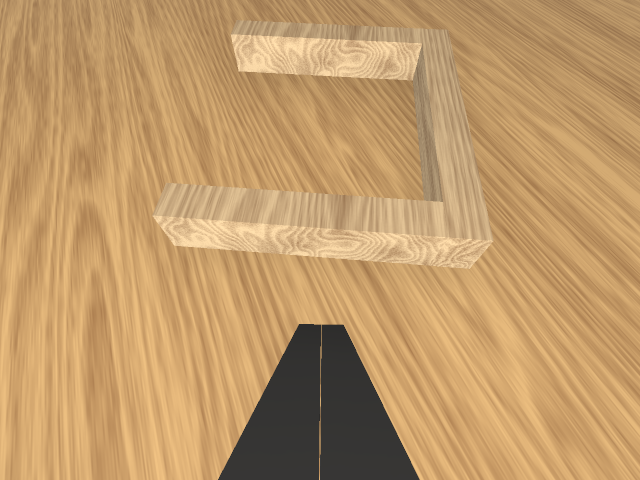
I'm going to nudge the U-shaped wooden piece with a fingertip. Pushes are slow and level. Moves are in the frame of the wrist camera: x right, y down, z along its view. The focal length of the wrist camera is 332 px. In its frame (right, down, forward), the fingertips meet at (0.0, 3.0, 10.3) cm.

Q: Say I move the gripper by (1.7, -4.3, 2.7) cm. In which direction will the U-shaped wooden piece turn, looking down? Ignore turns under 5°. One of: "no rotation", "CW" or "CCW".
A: no rotation
